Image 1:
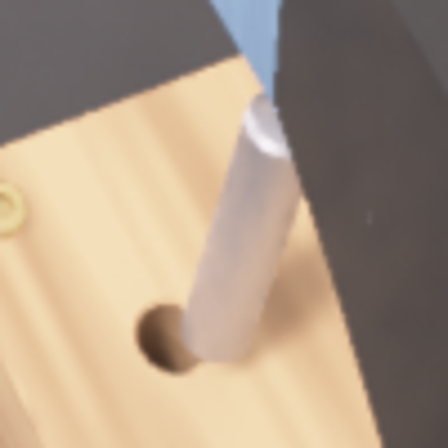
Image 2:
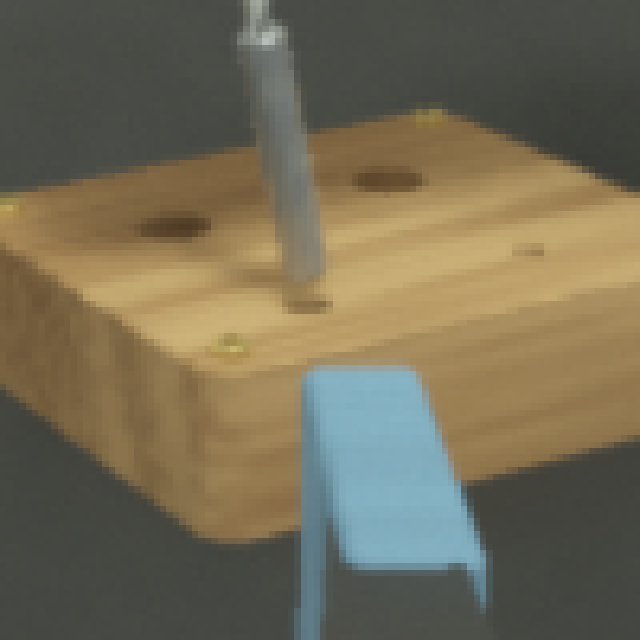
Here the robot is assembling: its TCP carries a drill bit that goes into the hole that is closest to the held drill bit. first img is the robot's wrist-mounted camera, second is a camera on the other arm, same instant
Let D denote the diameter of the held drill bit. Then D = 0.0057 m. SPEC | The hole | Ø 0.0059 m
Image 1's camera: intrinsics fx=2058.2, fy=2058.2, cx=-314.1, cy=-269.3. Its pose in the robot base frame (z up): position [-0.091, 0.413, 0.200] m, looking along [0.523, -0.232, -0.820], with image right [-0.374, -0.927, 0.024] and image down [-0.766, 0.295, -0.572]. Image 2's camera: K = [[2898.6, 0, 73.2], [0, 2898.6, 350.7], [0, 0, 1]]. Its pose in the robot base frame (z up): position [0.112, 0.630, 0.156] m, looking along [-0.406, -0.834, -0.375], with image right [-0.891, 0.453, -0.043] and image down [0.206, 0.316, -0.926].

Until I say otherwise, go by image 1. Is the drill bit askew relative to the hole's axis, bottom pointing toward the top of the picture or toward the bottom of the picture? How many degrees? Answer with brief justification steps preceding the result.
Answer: Bottom at (214,335)
20 mm back along its center line: (257,205)
If it were straight, that would be at (276,246)
The difference has a component of 43.0 px toward the top of the picture
At about 12.88 px/mm, that's 43.0 / 12.88 = 3.3 mm
Its back end leans asin(3.3 / 20) = 9° that way, so its bottom points toward the bottom of the picture
So: 9 deg down

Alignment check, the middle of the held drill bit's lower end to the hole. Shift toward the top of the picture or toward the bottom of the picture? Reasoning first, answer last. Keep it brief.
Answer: Bottom at (214,335), hole at (172,337)
Gap along the axis ≈ 2.7 mm
Pushed straight in, it lands at (206,345)
Its miss has a component of 8.7 px toward the bottom of the picture
Scale that way ≈ 11.9 px/mm
Offset = 8.7 / 11.9 = 0.7 mm
So: Up

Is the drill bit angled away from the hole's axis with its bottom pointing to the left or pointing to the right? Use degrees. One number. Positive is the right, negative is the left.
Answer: 2

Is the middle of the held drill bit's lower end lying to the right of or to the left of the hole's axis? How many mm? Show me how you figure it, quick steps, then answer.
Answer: Bottom at (214,335), hole at (172,337)
Gap along the axis ≈ 2.7 mm
Pushed straight in, it lands at (206,345)
Its miss has a component of 32.7 px to the right
Scale that way ≈ 11.84 px/mm
Offset = 32.7 / 11.84 = 2.8 mm
So: 2.8 mm right
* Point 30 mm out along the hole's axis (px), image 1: (263,199)
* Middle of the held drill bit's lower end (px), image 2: (306,274)
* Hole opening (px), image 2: (304,303)
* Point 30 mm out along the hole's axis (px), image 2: (301,63)
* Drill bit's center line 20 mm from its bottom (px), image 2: (277,122)
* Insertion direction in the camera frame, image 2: [0.04, 0.93, 0.37]
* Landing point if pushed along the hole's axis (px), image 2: (307,295)
